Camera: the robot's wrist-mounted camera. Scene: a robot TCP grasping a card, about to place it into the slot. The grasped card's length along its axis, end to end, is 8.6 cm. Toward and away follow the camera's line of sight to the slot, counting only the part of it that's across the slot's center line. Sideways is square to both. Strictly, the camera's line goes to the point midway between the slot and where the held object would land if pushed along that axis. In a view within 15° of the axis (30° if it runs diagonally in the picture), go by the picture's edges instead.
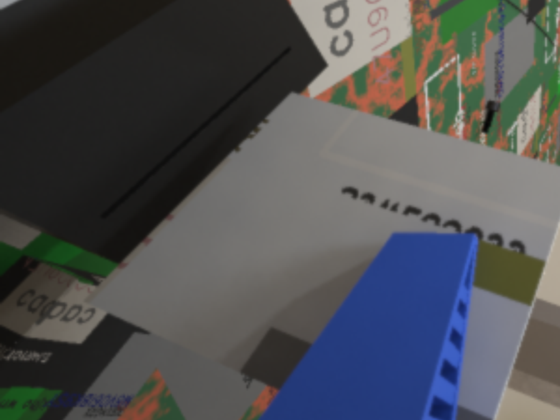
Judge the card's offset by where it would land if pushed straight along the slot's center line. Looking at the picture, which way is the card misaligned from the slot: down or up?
Down
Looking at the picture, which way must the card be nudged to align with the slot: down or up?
Up
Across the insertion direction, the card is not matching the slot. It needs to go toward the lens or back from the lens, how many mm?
Back from the lens, 2.1 mm.
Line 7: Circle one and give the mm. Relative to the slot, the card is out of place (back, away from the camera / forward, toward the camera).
Forward, toward the camera, 2.1 mm
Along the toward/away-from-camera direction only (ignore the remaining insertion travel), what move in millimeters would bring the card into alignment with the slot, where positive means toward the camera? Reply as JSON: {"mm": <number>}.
{"mm": -2.1}
